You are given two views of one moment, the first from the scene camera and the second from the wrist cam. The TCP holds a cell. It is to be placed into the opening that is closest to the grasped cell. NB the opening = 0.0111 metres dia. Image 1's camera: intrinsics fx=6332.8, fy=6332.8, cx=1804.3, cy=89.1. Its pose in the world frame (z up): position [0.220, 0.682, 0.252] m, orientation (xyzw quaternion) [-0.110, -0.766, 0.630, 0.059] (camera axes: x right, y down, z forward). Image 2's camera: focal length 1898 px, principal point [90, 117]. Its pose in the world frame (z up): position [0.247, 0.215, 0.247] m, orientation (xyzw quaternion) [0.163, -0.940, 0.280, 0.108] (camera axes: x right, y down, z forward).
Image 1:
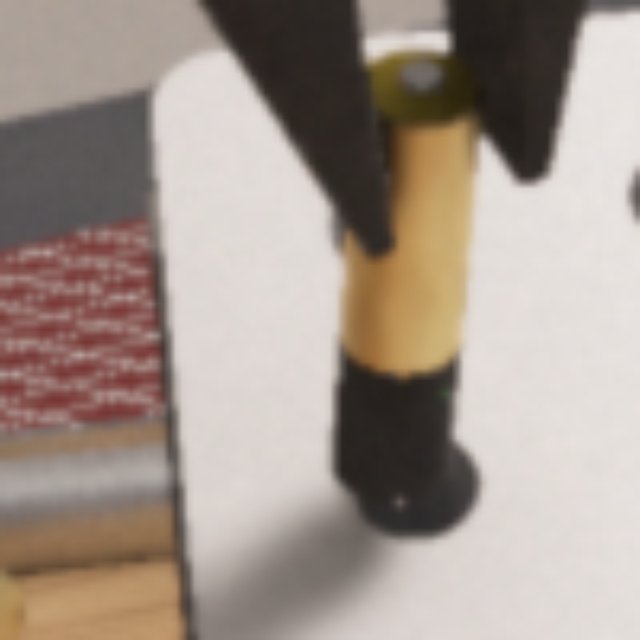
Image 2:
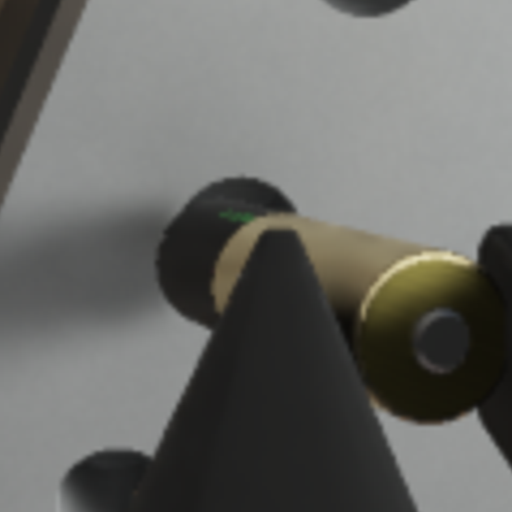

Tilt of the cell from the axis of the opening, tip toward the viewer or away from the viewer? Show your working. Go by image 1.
If it were straight, the cell would be seen about 28° from end-on
It's seen about 46° from end-on
Its tail end leans 46 - 28 = 18° away from the viewer, so its tip points toward the viewer
Answer: Toward

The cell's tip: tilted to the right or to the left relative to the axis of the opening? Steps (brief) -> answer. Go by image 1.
Tip at [390, 466]
30 mm back along its center line: [410, 210]
If it were straight, that would be at [376, 296]
The difference has a component of 41.4 px to the right
At about 12.31 px/mm, that's 41.4 / 12.31 = 3.4 mm
Its tail end leans asin(3.4 / 30) = 7° that way, so its tip points to the left
Answer: Left

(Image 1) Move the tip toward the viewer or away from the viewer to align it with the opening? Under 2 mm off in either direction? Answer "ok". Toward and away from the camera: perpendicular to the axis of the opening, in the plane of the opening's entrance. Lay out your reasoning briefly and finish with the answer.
Image 1: tip at [390, 466], opening at [417, 485]
Image 2: tip at [216, 262], opening at [238, 239]
Let g be the gap along the axis, d the offset away from image 1's camera, and s the offset to the right in image 1
s ≈ -2.2 mm
In image 1 it looks 1.8 mm out along the axis: 0.47 g + 0.88 d = 1.8
In image 2 it looks 1.3 mm out along the axis: 0.33 g - 0.73 d + 0.6 s = 1.3
Solving: g = 5.7 mm, d = -1.0 mm
Answer: ok
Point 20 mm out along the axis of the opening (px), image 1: [409, 375]
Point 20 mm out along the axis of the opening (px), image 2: [262, 325]
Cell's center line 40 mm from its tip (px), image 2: [409, 329]
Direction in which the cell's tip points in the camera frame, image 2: [-0.23, -0.03, 0.97]
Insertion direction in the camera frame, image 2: [-0.01, -0.26, 0.97]
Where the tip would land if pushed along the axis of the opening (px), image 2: [210, 239]
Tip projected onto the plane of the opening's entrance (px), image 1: [392, 497]

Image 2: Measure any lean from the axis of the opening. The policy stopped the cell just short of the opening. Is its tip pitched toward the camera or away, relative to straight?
Its tip is pitched away from the camera.

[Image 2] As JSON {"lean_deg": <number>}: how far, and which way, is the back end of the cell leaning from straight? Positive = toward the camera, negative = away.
{"lean_deg": 10}

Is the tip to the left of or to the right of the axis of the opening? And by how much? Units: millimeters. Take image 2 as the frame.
Left, 2.3 mm

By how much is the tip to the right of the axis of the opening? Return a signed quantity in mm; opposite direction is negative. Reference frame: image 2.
-2.3

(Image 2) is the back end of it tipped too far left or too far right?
right

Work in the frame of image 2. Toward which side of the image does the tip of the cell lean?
Left
